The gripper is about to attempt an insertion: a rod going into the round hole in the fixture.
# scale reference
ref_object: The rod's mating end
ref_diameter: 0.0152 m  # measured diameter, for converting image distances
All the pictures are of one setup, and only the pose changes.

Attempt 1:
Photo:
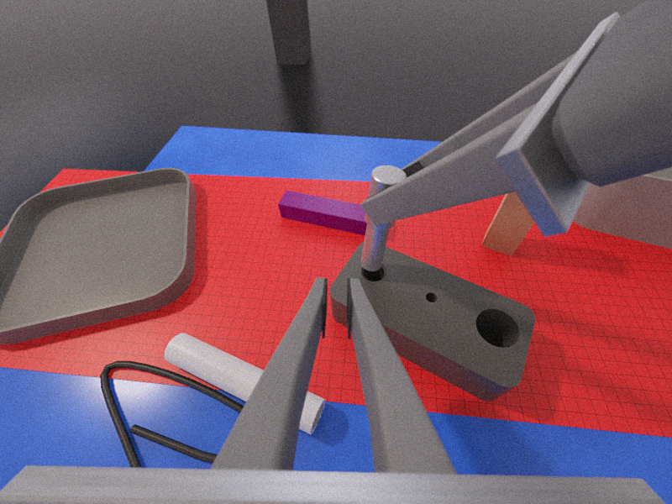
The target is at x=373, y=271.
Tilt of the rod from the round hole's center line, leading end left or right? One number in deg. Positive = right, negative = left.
-5
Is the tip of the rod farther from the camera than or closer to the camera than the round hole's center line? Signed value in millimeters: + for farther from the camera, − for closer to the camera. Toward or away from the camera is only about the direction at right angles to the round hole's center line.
1.3
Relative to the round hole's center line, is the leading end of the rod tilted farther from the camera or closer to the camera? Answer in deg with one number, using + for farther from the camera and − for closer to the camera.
-8
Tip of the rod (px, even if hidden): x=370, y=264
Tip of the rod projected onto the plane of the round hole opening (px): x=370, y=269
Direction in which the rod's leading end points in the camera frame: [-0.06, 0.71, 0.71]

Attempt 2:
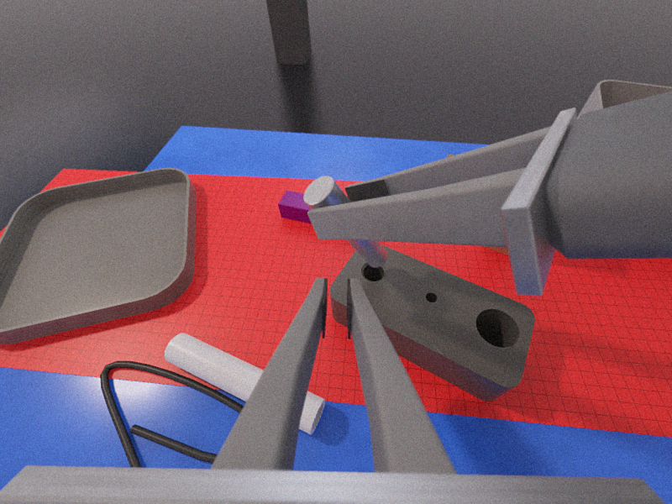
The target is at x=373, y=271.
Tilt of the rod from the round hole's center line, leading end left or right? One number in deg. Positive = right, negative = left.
29
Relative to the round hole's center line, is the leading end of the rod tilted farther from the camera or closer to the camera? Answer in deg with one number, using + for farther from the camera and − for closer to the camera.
6
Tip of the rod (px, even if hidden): x=378, y=258
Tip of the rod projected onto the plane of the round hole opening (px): x=377, y=271
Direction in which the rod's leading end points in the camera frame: [0.52, 0.52, 0.68]

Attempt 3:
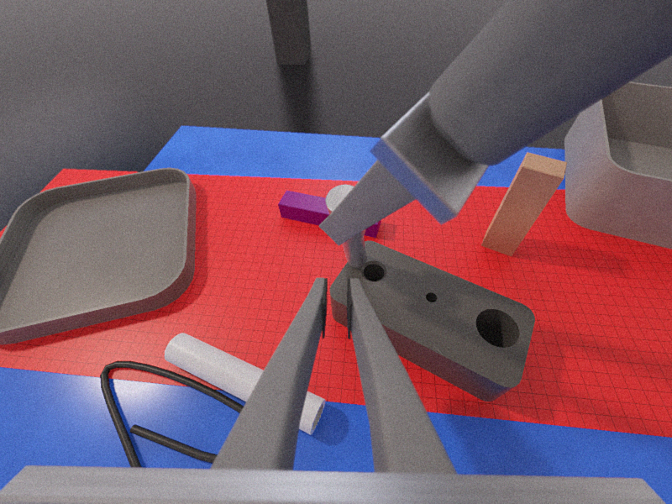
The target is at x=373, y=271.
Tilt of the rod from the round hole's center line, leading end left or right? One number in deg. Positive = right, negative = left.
6
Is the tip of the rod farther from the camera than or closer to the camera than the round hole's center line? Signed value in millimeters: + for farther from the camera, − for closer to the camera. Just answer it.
8.7
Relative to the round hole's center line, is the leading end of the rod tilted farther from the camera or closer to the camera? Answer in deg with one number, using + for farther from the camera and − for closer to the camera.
10
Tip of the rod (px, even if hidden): x=357, y=259
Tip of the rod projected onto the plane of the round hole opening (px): x=357, y=260
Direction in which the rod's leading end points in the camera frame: [0.16, 0.47, 0.87]

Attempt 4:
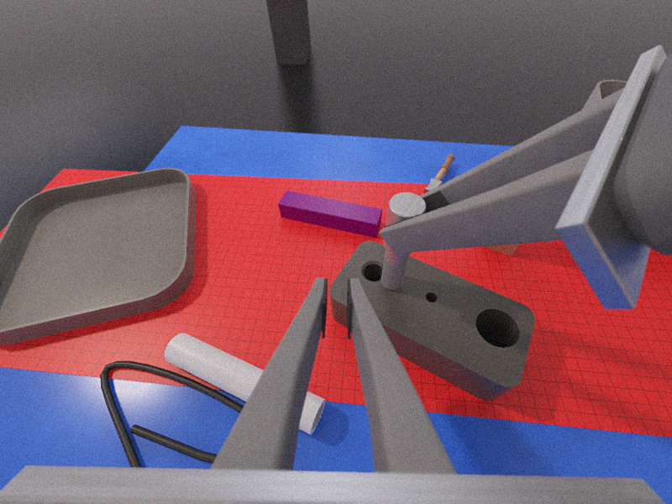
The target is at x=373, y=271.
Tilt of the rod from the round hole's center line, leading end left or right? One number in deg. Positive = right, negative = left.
-1
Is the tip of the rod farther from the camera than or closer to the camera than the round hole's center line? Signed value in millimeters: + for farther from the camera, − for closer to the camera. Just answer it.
-7.0
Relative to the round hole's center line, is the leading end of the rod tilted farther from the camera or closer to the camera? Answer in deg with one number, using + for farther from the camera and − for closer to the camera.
-2
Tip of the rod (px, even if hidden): x=391, y=281
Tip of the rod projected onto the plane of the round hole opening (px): x=391, y=282
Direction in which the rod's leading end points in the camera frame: [0.02, 0.63, 0.77]

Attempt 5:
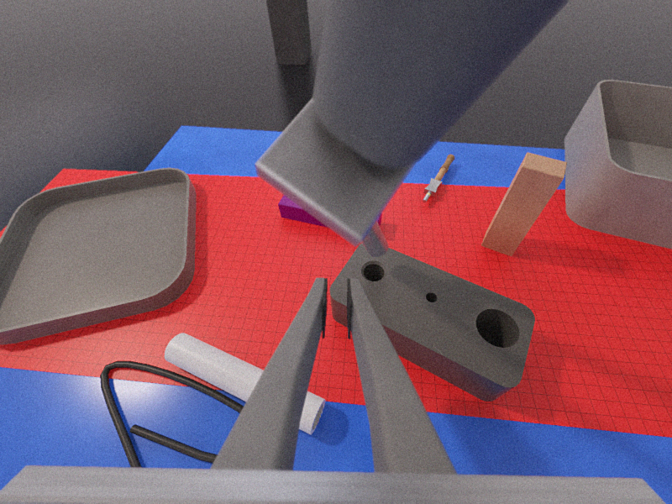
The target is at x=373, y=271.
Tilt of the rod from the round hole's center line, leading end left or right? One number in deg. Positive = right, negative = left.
20
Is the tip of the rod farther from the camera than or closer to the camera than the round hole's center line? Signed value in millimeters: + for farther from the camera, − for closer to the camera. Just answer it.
4.2
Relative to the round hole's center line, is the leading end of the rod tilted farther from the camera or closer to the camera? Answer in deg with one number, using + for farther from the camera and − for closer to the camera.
6
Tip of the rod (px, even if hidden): x=378, y=248
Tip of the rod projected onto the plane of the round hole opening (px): x=376, y=266
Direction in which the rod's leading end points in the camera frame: [0.39, 0.52, 0.76]

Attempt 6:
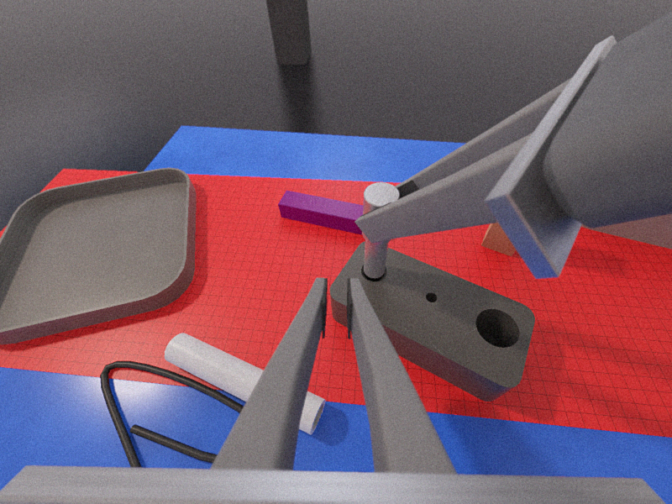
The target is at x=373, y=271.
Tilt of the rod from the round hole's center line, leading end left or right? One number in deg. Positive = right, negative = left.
0
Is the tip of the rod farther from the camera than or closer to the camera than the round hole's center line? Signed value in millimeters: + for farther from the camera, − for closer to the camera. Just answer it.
0.0
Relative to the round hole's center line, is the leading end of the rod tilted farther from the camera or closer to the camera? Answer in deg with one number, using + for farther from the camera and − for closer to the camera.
0
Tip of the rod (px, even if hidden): x=374, y=270
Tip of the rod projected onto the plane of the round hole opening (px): x=373, y=271
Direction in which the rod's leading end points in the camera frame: [0.03, 0.61, 0.79]

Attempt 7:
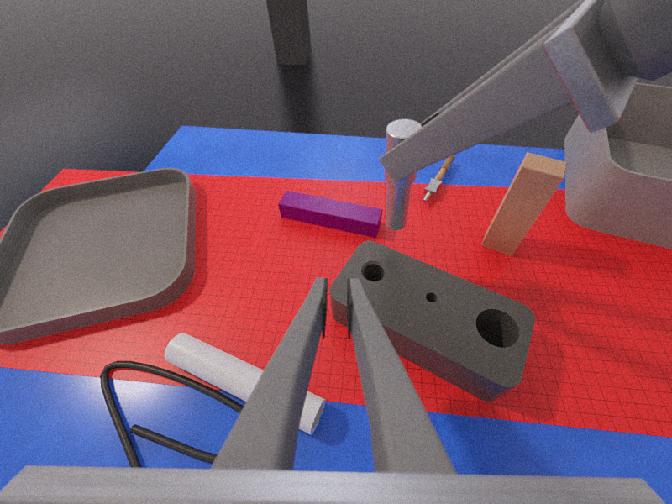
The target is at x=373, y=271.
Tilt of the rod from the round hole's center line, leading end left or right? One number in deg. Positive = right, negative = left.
3
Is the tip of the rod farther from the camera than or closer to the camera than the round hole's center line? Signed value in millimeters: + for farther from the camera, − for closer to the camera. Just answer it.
28.3
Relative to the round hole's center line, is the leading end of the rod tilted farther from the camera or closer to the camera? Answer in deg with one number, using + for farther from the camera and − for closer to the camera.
-2
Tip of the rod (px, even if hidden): x=395, y=224
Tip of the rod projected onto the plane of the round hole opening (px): x=392, y=243
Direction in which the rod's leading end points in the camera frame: [0.08, 0.64, 0.76]

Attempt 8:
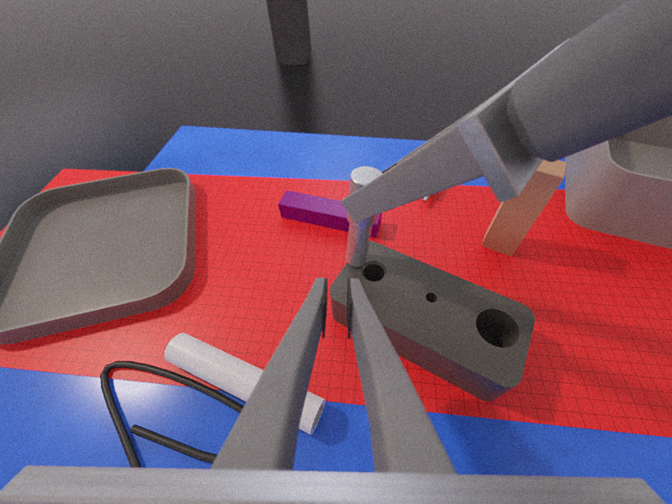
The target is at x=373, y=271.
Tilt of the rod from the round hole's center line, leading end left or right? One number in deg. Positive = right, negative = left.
-4
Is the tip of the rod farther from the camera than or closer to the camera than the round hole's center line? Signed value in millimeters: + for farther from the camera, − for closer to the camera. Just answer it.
8.5
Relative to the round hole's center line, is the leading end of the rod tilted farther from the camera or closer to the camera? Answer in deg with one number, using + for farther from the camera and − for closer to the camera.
-6
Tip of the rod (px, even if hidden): x=355, y=260
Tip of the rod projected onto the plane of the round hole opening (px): x=355, y=260
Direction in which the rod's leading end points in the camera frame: [-0.05, 0.68, 0.73]
